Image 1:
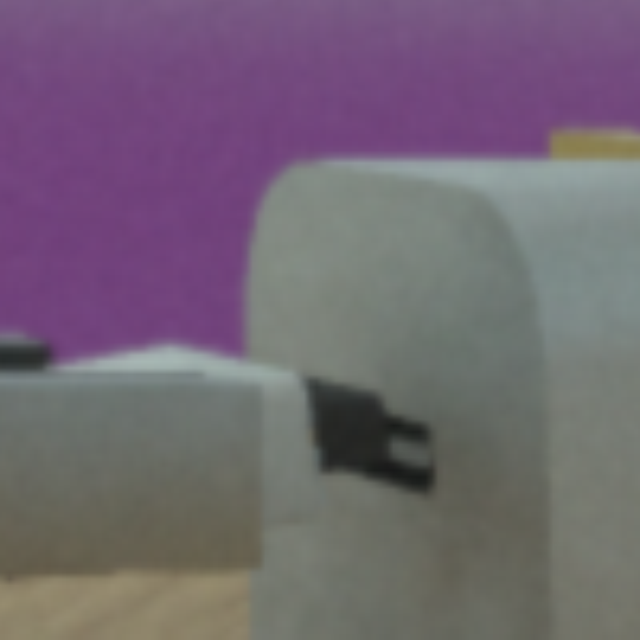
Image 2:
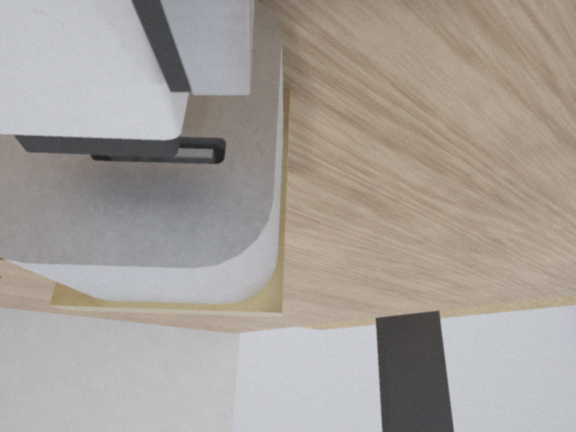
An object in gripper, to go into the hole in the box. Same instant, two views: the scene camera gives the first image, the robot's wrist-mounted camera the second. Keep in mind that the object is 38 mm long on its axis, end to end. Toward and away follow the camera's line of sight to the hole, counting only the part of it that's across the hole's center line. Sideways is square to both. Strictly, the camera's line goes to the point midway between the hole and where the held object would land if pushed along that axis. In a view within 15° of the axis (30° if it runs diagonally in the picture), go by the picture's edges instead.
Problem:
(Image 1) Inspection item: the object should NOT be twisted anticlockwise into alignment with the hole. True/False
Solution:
True
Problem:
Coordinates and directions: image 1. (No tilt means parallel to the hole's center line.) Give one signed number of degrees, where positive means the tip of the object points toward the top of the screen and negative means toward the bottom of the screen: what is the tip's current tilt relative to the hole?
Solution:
8
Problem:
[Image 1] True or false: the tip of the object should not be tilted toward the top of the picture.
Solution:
True
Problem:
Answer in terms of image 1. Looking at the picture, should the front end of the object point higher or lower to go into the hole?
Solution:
lower
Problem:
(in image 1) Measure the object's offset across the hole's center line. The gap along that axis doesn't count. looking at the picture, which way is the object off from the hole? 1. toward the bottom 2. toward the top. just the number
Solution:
2
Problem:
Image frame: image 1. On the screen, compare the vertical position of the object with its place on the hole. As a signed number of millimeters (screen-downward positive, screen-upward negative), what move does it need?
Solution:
+2.3 mm
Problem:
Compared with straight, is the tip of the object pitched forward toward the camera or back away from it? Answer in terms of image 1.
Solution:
The tip is pitched forward toward the camera.
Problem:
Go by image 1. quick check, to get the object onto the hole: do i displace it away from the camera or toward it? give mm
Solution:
away from the camera, 6.4 mm
